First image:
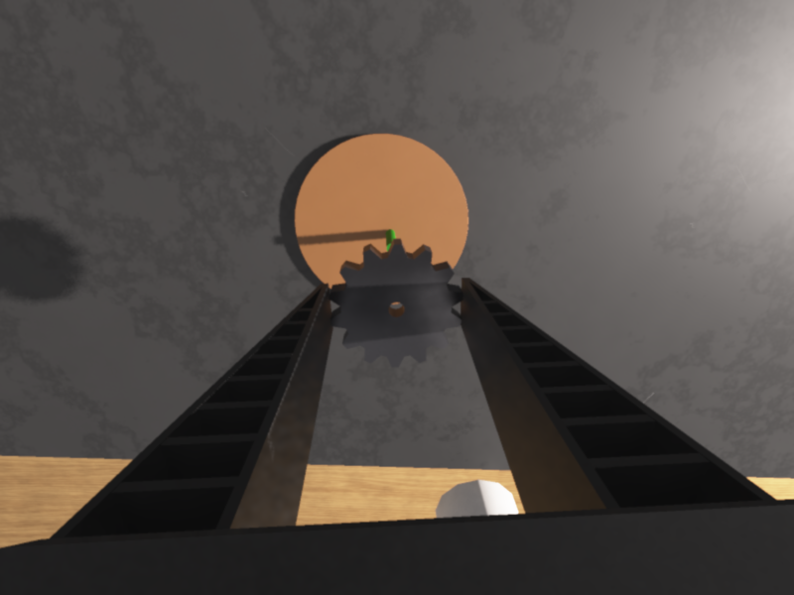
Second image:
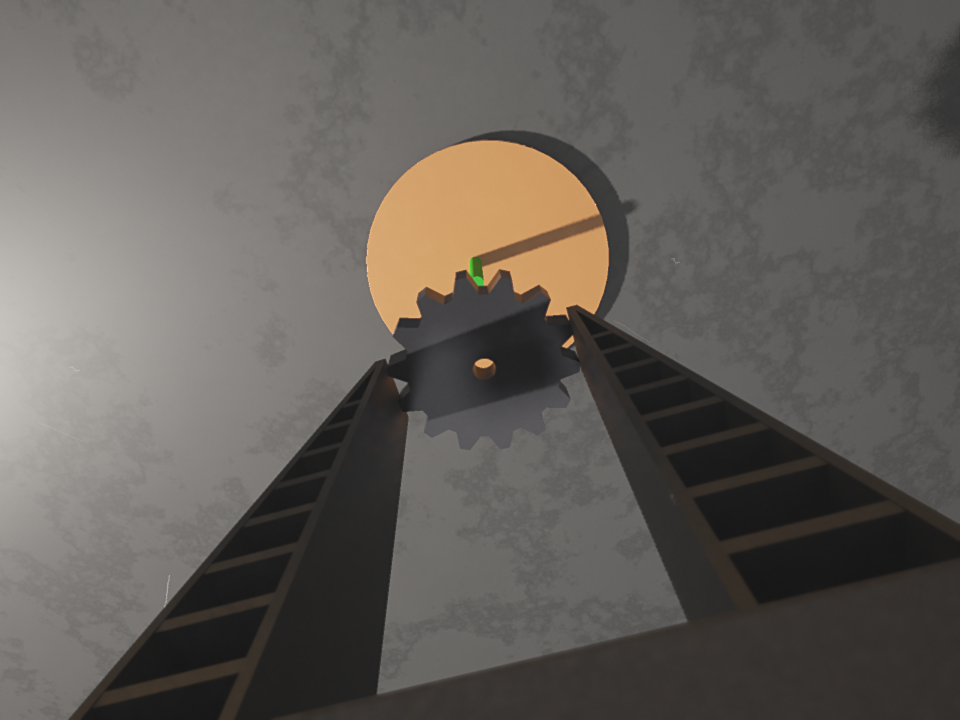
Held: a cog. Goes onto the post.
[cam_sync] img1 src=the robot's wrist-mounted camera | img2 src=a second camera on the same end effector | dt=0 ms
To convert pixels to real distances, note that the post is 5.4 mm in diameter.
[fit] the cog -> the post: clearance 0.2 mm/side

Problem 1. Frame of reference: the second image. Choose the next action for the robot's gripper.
It's lined up and straight, so guide it straight on.
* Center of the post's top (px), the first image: (391, 248)
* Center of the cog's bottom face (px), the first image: (395, 301)
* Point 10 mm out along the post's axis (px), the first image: (392, 254)
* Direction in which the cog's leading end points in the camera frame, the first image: [-0.04, -0.40, 0.92]
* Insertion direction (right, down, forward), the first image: [-0.04, -0.40, 0.92]
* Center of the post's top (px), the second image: (476, 283)
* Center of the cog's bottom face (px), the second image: (483, 357)
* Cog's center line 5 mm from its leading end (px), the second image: (484, 365)
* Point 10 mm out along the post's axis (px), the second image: (477, 291)
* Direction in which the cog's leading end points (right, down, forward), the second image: [-0.04, -0.40, 0.91]
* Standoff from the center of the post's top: 67 mm
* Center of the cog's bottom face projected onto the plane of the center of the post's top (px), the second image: (477, 283)
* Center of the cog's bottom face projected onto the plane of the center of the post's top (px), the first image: (391, 248)
